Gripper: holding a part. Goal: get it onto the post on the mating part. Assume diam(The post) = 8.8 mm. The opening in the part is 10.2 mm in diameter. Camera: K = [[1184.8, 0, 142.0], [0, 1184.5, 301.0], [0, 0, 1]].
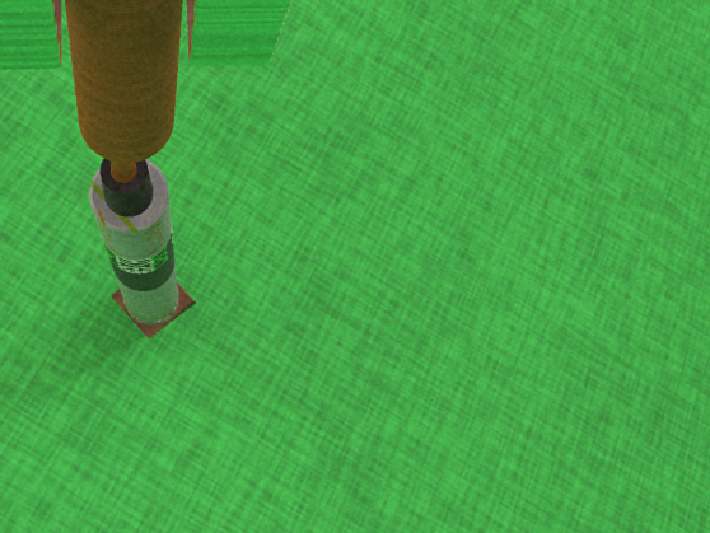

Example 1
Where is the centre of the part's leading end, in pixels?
[126, 119]
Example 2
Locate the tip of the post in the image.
[120, 153]
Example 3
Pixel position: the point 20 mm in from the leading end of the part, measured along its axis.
[125, 53]
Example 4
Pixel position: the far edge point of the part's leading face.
[117, 76]
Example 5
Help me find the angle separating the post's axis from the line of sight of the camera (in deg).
17.7°
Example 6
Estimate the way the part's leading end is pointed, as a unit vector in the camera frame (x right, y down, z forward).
[0.00, 0.27, 0.96]
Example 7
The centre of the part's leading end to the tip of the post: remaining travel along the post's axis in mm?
18.4 mm
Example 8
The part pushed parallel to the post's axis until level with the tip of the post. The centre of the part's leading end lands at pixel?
[133, 157]
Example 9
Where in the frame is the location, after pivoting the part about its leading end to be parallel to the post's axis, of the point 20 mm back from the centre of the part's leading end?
[116, 67]
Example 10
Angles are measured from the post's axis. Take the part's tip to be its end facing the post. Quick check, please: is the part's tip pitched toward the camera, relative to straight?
Yes
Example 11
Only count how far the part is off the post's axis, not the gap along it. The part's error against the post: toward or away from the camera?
Toward
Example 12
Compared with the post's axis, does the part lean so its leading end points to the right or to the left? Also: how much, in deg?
left, 3.9°
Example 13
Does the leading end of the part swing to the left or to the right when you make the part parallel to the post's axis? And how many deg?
right, 3.9°
